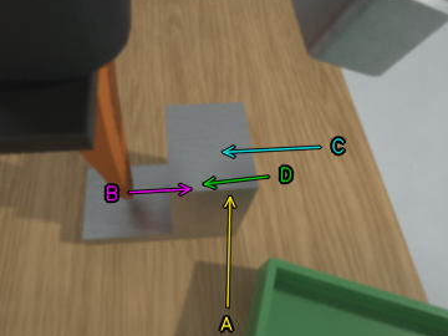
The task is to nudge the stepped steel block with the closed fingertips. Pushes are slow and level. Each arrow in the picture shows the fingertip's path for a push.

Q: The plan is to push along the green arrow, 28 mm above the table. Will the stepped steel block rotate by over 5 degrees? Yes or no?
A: No
